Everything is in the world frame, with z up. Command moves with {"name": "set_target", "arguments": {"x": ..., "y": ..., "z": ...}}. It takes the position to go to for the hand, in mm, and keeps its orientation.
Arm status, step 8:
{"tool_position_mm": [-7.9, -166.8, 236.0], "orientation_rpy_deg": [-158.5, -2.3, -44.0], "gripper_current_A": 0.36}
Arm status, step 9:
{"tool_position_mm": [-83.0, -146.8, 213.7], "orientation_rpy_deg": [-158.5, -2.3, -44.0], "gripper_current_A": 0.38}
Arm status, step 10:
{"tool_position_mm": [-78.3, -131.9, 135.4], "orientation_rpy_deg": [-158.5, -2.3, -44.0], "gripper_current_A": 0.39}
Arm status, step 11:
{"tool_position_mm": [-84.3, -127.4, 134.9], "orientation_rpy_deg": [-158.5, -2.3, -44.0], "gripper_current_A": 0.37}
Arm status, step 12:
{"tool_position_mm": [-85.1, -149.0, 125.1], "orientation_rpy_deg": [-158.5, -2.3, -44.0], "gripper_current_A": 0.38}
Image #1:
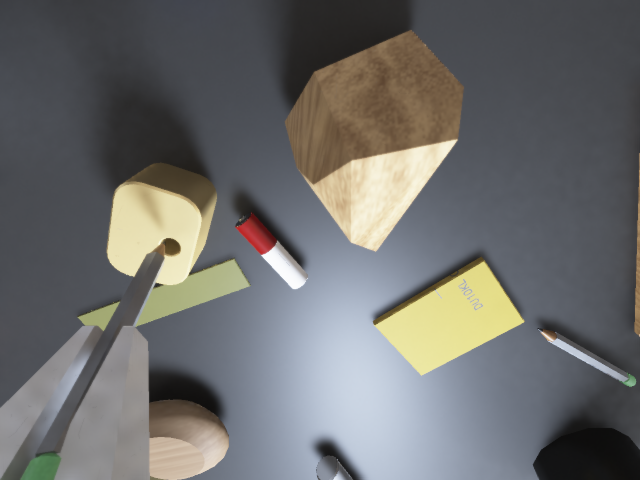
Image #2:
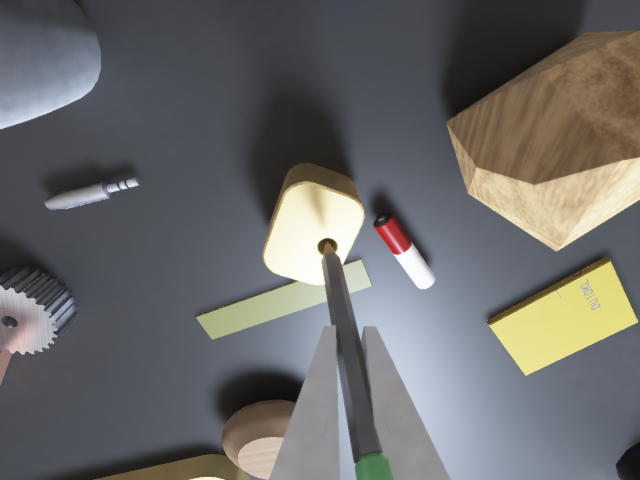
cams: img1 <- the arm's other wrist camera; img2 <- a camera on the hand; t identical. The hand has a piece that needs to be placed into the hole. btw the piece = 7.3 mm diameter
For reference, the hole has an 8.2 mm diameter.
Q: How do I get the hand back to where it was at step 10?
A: {"name": "set_target", "arguments": {"x": -78.3, "y": -131.9, "z": 135.4}}
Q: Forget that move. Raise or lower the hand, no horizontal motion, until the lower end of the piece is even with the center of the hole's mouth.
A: {"name": "set_target", "arguments": {"x": -85.1, "y": -149.0, "z": 122.4}}
